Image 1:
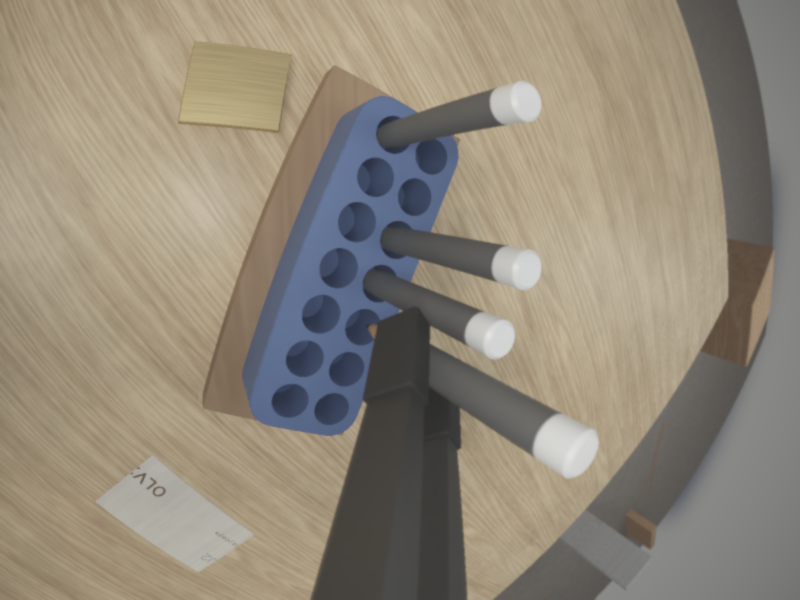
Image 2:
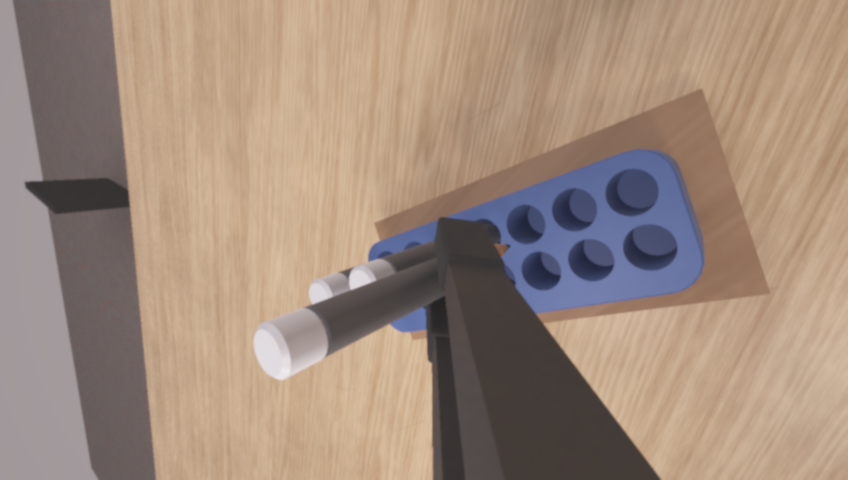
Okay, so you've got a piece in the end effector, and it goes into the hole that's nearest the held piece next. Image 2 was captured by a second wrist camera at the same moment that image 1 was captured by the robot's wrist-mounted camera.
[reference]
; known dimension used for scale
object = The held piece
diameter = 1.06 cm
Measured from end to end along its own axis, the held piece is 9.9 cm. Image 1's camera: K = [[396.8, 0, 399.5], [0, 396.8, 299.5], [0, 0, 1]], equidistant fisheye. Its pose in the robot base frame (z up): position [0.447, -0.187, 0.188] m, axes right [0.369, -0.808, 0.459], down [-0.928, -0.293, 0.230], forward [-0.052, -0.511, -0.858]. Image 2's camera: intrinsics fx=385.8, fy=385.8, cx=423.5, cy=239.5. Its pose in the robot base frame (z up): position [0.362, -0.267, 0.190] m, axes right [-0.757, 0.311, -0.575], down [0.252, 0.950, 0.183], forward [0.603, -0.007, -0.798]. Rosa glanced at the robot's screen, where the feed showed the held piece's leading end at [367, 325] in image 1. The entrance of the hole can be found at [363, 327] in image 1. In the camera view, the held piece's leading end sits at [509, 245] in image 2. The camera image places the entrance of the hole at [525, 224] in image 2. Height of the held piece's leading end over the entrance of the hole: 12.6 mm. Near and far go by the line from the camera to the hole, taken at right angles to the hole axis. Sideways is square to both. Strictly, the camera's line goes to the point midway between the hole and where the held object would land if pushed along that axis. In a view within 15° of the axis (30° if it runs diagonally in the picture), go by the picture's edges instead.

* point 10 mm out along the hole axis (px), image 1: [372, 334]
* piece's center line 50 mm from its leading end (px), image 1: [442, 372]
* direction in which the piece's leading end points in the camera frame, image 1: [-0.48, -0.20, 0.85]
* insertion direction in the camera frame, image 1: [-0.46, -0.23, 0.86]
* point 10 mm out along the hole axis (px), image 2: [515, 228]
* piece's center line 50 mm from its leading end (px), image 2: [430, 280]
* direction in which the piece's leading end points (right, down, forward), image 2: [0.60, -0.18, 0.78]
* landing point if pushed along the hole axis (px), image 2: [521, 239]
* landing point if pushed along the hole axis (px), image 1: [355, 316]
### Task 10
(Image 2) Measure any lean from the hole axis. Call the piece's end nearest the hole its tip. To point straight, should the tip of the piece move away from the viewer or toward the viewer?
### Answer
away
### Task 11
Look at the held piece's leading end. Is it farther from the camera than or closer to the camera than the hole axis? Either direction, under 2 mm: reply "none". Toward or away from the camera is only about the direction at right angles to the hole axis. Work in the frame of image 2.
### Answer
farther
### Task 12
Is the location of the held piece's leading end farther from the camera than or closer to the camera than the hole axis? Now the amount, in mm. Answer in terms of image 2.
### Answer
farther, 4.1 mm
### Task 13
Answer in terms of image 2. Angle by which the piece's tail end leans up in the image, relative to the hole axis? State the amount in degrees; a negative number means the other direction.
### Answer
0.9
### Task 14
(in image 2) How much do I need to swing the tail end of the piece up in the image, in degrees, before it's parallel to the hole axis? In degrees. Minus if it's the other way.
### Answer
-0.9
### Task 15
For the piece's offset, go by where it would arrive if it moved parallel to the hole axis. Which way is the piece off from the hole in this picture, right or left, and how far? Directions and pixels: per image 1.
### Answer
Left, 3.4 mm
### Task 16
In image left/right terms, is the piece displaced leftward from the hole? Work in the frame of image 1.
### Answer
Yes
